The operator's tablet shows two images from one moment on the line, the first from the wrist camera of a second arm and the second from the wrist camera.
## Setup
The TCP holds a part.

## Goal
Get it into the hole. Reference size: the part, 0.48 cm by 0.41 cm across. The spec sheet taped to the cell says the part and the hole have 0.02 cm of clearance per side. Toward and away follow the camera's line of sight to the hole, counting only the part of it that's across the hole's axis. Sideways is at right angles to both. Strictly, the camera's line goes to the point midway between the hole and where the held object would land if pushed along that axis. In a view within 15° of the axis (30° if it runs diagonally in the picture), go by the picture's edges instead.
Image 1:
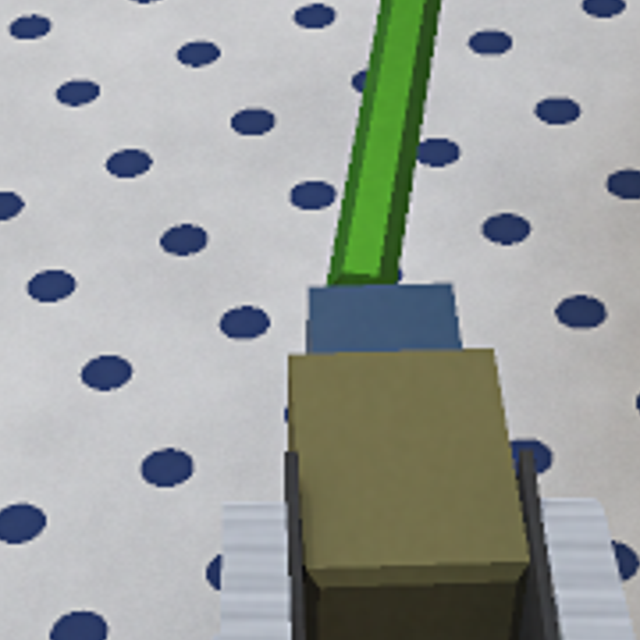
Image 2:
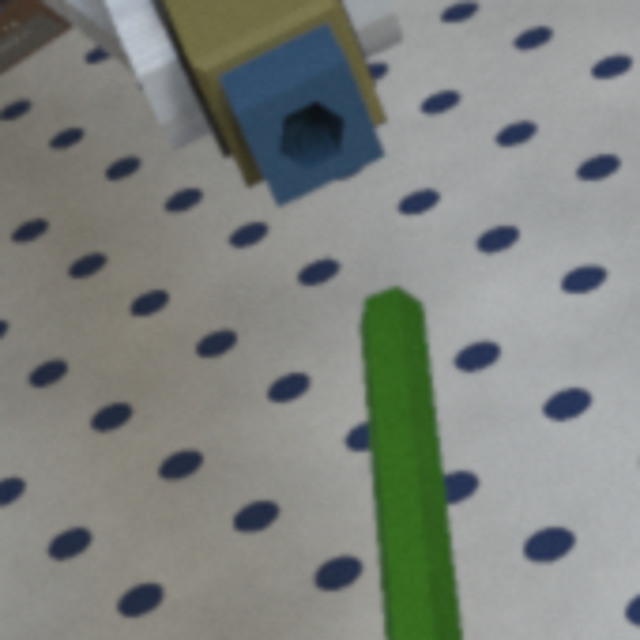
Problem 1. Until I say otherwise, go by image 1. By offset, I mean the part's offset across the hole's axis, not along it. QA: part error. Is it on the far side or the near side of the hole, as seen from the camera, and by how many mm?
Far side, 8.1 mm

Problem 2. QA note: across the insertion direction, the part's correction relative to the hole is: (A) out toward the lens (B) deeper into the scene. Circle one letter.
A

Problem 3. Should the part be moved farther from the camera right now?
No

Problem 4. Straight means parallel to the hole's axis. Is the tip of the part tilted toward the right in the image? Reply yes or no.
no

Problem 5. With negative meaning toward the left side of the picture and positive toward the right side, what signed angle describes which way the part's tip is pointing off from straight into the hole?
-11°

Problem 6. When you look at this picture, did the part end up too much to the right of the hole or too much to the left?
left

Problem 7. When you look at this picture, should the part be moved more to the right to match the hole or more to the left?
right
